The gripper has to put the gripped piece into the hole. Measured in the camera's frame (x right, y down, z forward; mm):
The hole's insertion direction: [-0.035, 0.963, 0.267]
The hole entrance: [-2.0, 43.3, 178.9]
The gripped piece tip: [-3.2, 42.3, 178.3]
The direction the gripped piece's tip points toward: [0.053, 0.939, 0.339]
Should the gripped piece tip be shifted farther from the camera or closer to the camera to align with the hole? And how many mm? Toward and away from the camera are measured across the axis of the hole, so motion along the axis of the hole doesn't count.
0.3 mm farther
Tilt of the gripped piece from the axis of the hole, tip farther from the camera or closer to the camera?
farther
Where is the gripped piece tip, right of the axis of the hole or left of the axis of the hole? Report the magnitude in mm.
1.3 mm left
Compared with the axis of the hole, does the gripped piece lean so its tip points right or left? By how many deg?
5° right
